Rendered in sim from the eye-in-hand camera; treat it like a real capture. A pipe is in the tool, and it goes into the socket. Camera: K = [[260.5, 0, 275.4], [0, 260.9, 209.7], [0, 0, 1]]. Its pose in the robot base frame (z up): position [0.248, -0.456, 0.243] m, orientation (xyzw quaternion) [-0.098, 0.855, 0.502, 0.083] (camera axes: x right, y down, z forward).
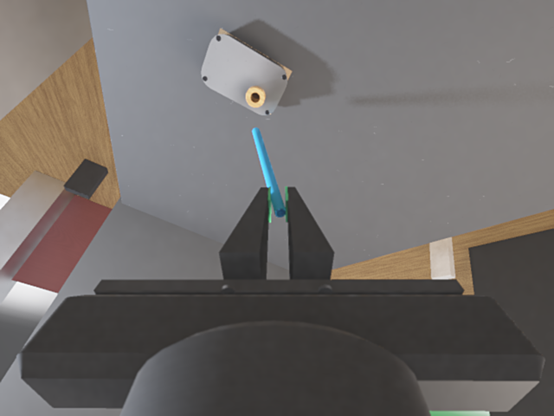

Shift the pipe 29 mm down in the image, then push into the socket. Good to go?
Not yet. That move goes the wrong way. Swing the pipe's tail end 10.8° left and 6.3° up in the image, pivoting on its tip. Move the pipe 29 mm up in the image. Then guide it straight in.

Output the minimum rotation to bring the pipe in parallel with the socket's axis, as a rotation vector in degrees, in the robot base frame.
[4, 10, 6]

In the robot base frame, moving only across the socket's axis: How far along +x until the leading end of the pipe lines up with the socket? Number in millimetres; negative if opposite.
5

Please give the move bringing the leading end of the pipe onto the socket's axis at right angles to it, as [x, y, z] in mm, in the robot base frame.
[5.4, -25.8, -12.9]
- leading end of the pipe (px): (256, 131)
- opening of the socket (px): (255, 97)
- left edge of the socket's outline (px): (250, 97)
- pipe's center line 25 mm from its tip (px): (259, 142)
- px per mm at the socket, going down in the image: 1.2
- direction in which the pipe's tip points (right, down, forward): [-0.18, -0.63, 0.76]

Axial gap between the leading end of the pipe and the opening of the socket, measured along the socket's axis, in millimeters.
Unclear when looking along the axis: roughly 0 to 20 mm. A side view would settle it.
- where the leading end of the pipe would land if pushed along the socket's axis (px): (256, 130)
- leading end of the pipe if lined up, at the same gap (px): (254, 98)
